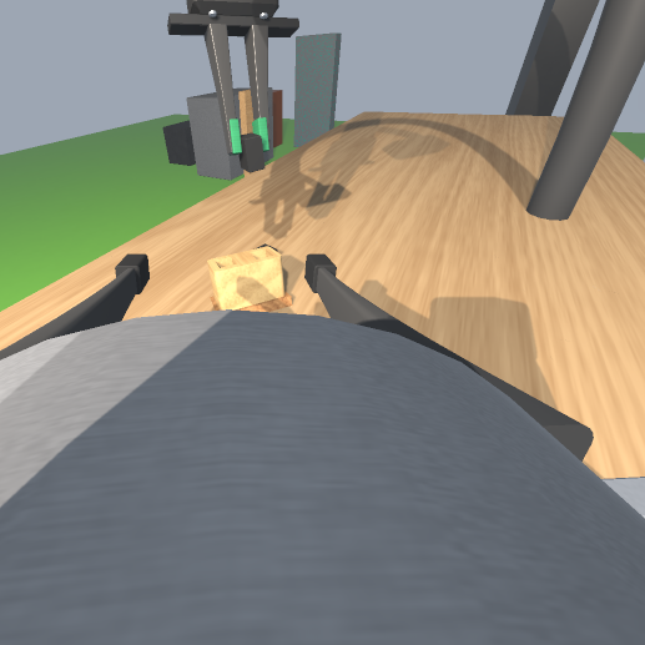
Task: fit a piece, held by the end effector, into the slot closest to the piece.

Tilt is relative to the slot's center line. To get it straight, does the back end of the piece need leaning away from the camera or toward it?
Away from the camera
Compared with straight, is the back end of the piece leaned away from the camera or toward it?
Toward the camera
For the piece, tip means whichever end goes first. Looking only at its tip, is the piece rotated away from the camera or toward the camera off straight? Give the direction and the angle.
Away from the camera, 11°
